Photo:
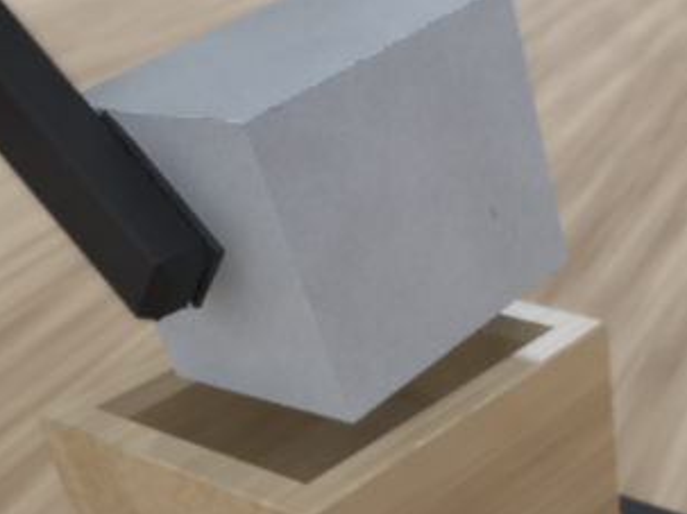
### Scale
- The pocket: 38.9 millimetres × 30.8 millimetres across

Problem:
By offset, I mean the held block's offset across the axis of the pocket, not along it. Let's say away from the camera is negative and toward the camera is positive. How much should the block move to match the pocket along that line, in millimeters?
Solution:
+2 mm
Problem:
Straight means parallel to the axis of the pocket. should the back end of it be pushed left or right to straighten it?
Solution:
right
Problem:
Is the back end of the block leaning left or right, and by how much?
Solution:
Left, 7°
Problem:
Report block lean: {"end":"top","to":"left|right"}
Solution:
{"end":"top","to":"left"}
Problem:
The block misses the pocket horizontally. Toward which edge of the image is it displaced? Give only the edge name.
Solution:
right
